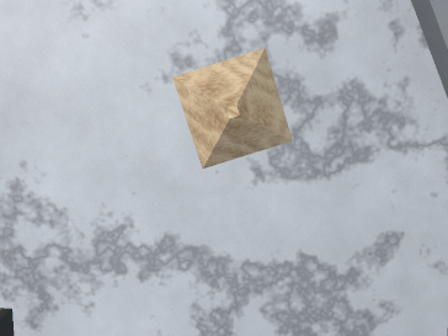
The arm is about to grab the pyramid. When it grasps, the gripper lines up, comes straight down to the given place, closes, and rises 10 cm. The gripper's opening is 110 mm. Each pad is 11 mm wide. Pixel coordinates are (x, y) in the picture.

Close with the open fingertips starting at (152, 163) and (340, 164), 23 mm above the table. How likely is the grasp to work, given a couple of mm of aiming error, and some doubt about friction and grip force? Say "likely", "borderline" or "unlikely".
unlikely
